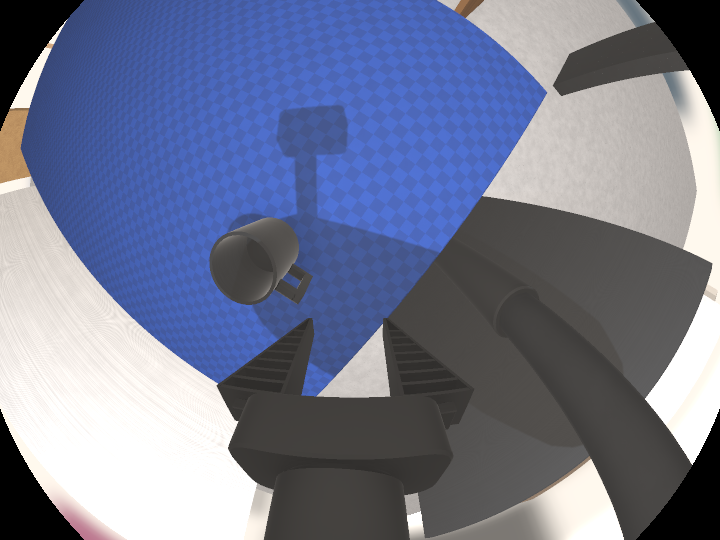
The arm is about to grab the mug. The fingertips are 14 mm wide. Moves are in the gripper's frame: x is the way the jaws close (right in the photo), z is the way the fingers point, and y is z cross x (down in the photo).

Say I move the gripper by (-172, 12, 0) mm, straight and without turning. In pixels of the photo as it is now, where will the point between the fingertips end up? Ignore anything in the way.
(160, 325)

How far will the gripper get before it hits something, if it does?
All the way

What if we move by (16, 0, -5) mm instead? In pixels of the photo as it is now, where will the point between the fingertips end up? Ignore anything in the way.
(372, 330)

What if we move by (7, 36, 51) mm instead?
(358, 329)

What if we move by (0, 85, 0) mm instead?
(350, 404)

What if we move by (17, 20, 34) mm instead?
(370, 324)

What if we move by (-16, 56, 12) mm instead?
(331, 373)

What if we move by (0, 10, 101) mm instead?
(351, 282)

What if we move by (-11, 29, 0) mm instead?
(333, 359)

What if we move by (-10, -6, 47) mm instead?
(338, 289)
